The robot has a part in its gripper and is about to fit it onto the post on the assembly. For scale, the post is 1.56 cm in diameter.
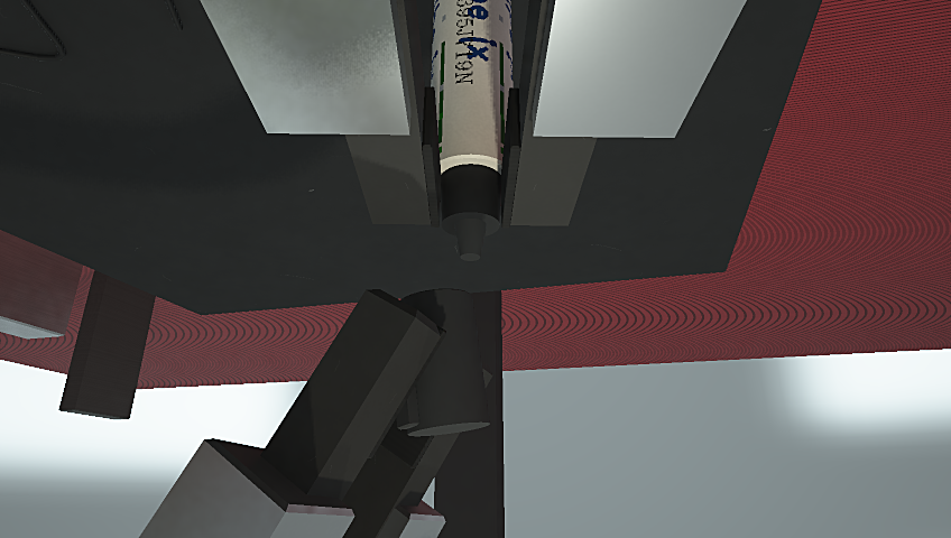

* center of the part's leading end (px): [434, 301]
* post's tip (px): [470, 257]
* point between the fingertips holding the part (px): [440, 332]
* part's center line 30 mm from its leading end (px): [448, 422]
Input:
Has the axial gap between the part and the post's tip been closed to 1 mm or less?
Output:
no
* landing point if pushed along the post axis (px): [435, 278]
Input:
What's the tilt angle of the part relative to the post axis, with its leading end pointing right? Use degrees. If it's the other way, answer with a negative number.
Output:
-8
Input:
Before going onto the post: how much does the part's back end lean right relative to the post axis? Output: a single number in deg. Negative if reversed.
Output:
8
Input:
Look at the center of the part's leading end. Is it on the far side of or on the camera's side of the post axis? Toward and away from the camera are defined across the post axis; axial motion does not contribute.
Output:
far side
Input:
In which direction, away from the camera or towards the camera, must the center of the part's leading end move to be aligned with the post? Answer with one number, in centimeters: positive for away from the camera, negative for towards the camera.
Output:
-1.41
